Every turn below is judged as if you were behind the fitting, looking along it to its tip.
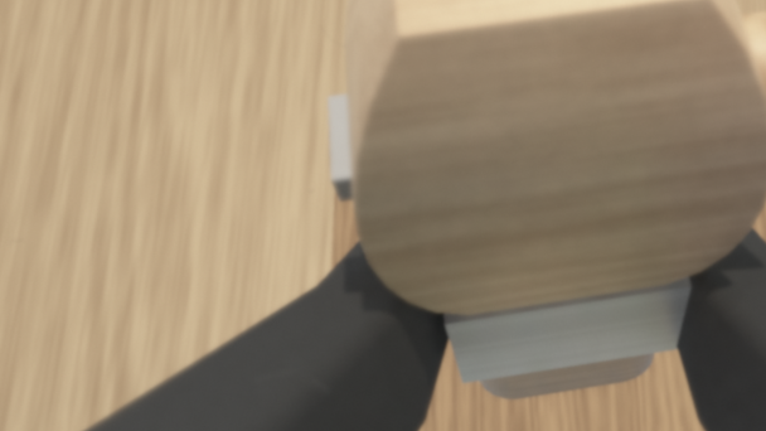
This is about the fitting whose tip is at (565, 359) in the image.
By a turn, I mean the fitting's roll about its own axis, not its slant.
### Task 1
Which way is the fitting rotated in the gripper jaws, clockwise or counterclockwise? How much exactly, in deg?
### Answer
counterclockwise, 9 degrees
